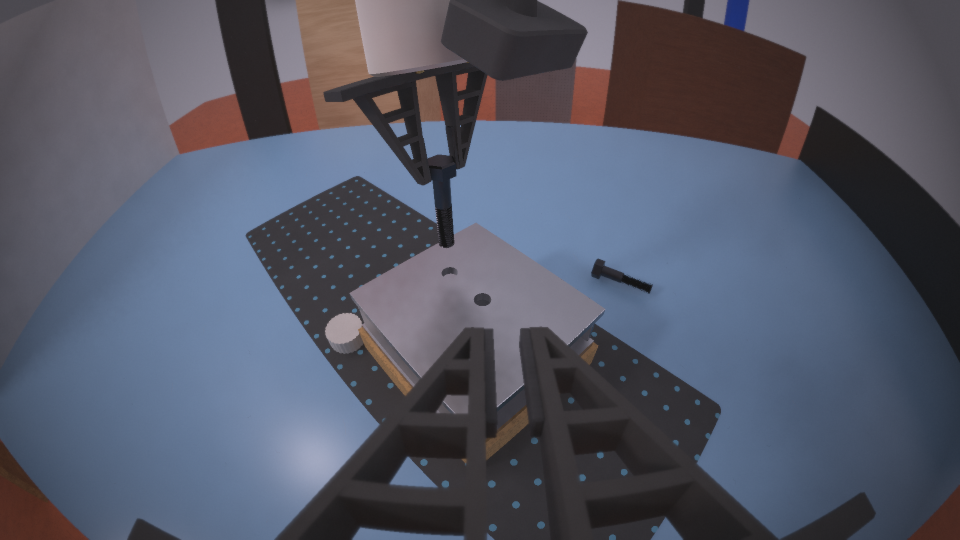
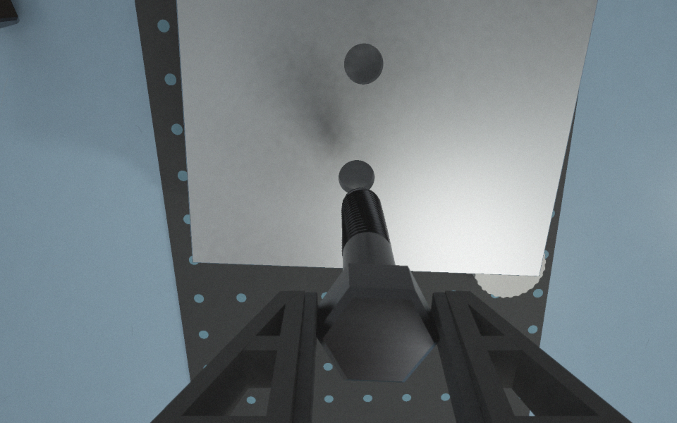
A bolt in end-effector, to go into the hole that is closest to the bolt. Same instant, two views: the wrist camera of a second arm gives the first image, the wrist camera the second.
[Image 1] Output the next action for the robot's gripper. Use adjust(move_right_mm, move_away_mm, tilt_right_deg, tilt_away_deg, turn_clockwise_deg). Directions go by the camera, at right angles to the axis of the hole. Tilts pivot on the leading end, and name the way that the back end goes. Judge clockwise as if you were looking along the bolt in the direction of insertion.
adjust(0.2, 0.1, 0, 0, 0)
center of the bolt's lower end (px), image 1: (446,243)
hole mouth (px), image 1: (449,272)
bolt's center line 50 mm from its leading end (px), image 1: (441,184)
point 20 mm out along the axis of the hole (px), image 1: (447,253)
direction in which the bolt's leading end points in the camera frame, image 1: [0.01, 0.73, 0.68]
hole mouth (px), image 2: (356,177)
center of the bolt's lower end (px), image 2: (361,205)
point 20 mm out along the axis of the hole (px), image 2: (359,195)
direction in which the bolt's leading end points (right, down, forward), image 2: [0.00, -0.35, 0.94]
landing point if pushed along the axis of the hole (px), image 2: (357,177)
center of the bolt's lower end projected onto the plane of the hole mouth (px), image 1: (449,272)
